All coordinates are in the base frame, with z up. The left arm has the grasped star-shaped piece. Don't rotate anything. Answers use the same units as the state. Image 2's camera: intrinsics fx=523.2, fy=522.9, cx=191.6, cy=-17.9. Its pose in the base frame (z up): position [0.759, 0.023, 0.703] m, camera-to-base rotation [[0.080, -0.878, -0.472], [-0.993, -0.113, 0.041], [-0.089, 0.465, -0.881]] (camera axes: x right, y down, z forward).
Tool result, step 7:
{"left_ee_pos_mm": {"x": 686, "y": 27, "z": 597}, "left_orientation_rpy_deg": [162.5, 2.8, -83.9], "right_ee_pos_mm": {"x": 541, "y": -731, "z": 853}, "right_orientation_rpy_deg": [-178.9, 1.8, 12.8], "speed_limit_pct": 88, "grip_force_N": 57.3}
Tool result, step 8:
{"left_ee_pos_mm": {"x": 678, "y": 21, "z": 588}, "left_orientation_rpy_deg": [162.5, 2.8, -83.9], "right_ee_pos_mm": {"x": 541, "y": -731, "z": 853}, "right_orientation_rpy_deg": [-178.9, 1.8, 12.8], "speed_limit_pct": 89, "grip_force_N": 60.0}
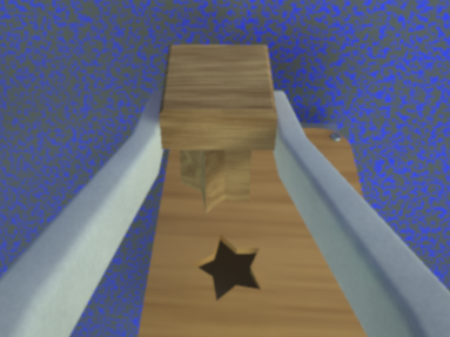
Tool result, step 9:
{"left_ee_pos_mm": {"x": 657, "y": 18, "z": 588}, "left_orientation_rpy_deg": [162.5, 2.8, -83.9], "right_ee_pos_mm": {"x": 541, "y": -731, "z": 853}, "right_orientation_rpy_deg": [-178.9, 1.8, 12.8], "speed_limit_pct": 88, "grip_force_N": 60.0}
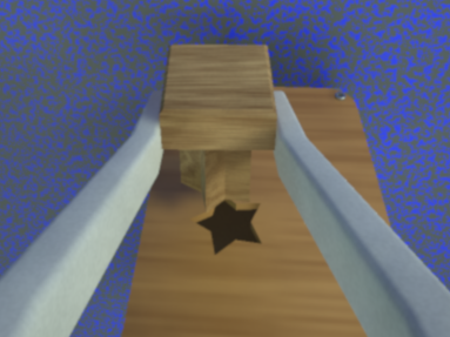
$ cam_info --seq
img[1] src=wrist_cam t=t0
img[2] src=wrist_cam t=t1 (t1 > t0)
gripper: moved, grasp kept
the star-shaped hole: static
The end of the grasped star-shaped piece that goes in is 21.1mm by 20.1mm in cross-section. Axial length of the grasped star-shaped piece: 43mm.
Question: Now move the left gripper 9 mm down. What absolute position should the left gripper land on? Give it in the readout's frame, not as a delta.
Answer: {"x": 657, "y": 18, "z": 579}
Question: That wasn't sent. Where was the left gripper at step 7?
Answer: {"x": 686, "y": 27, "z": 597}
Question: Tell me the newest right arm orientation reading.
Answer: [-178.9, 1.8, 12.8]
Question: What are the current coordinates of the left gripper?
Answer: {"x": 657, "y": 18, "z": 588}
